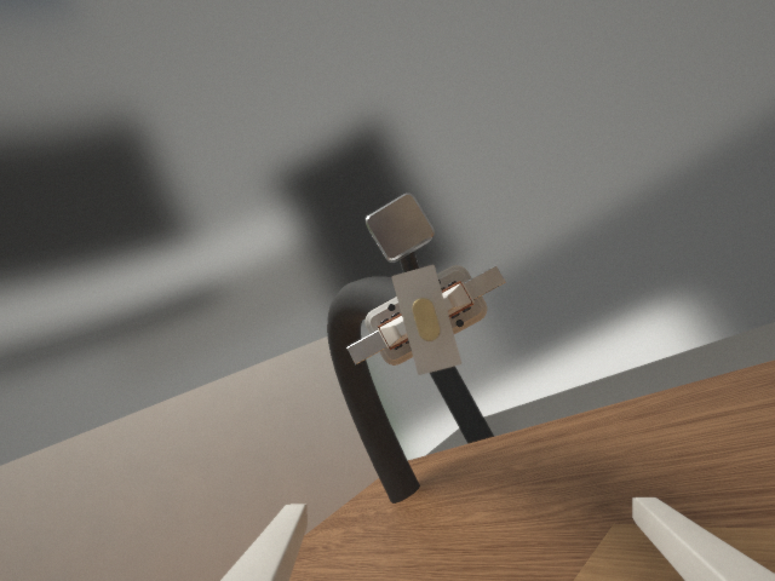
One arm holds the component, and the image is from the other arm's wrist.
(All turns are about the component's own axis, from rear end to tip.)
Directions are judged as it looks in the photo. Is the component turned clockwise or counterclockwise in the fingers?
Clockwise

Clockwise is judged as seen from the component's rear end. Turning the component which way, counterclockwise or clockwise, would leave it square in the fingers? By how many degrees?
14° clockwise

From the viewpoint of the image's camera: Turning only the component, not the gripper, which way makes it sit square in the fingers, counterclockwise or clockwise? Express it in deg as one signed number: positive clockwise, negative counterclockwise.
-14
